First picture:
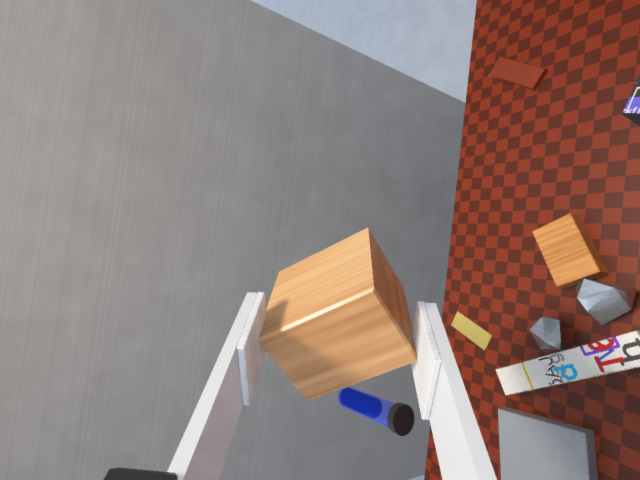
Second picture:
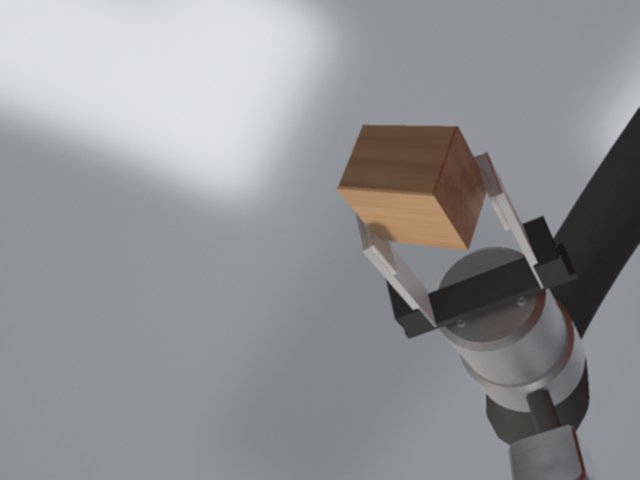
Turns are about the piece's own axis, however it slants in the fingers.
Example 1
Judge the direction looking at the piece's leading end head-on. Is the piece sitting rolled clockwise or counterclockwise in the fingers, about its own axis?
Clockwise
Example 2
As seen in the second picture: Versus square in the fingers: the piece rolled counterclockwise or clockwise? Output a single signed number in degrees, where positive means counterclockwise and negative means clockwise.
-32
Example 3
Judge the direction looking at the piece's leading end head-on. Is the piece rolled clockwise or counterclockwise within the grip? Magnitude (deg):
Clockwise, 32°
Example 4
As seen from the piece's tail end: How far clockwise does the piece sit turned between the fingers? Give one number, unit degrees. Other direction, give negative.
-32
